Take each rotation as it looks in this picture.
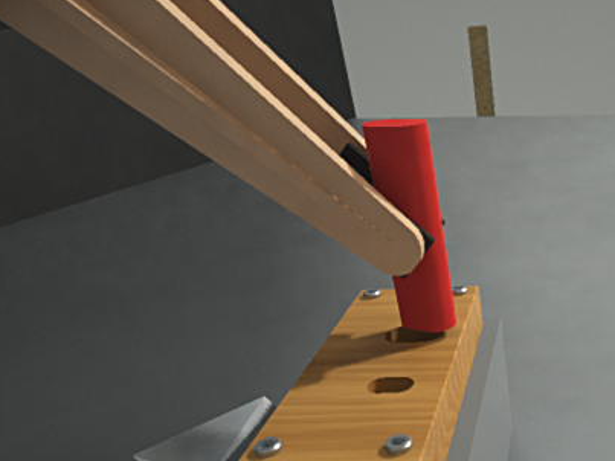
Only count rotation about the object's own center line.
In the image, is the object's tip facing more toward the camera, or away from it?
away
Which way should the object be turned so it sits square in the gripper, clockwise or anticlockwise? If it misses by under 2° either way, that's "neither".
anticlockwise
